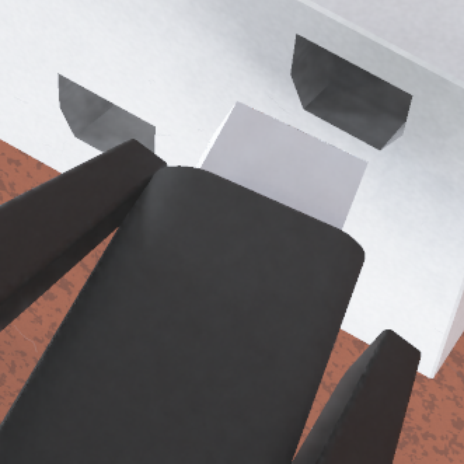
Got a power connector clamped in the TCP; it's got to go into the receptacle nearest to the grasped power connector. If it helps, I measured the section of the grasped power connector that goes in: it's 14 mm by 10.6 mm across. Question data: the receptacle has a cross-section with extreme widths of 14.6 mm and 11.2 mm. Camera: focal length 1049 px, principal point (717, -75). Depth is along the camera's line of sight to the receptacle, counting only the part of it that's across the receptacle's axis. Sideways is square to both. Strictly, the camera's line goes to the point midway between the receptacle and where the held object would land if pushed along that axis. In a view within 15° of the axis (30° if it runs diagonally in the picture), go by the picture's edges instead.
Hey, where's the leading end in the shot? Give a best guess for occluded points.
(283, 158)
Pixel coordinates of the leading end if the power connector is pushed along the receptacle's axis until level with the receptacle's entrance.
(349, 90)
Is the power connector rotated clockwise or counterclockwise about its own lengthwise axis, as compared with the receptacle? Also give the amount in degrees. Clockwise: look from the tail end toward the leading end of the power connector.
clockwise, 18 degrees
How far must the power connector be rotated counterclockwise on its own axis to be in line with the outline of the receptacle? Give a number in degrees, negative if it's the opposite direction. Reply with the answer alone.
18
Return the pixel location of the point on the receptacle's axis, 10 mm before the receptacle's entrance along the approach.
(289, 158)
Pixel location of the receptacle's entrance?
(347, 98)
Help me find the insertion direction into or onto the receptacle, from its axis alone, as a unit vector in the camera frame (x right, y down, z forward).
[0.32, -0.49, 0.81]
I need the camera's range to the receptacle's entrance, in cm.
12.5 cm
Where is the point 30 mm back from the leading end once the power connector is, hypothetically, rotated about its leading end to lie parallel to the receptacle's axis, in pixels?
(34, 413)
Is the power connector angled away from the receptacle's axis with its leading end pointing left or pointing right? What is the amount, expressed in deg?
left, 16 degrees
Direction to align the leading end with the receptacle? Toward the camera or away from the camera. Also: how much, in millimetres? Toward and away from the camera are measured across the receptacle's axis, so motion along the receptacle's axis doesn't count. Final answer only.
away, 1.2 mm
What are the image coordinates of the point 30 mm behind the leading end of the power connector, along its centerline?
(143, 452)
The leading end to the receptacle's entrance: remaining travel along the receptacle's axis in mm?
11.1 mm
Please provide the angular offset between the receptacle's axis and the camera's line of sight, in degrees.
55 degrees
